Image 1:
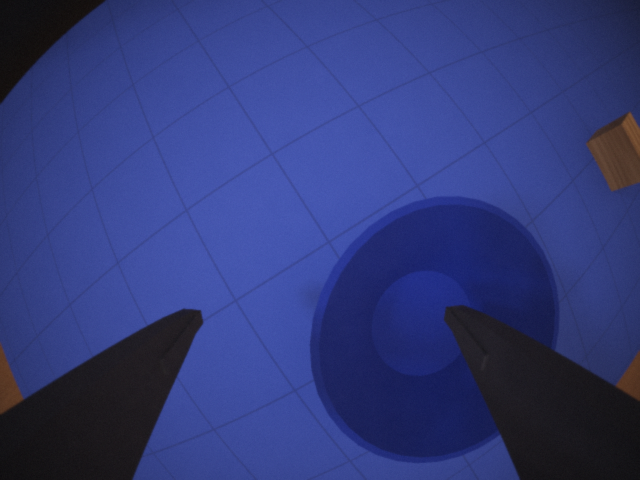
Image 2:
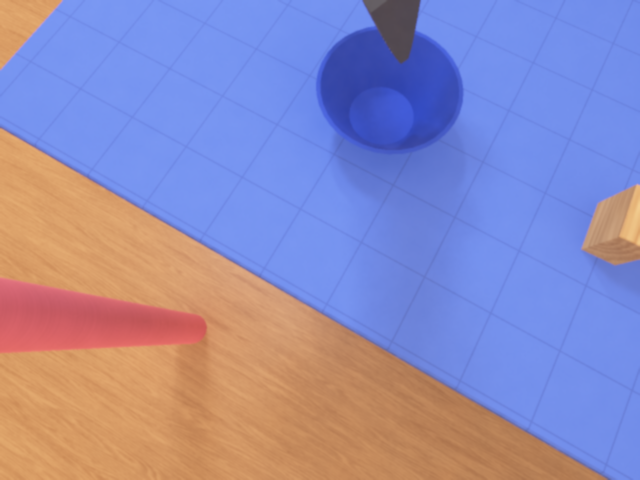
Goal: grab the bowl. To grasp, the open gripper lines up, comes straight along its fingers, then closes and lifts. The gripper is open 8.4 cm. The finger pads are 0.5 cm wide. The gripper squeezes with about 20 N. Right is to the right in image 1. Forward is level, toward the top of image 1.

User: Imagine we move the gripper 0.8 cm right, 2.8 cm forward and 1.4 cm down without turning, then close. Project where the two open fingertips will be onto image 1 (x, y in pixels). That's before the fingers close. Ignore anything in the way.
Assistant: [235, 241] and [447, 238]

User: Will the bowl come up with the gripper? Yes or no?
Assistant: No

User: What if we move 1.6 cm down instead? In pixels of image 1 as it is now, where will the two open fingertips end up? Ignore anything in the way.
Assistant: [218, 310] and [428, 307]

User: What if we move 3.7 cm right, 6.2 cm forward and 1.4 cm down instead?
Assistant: [310, 155] and [496, 163]
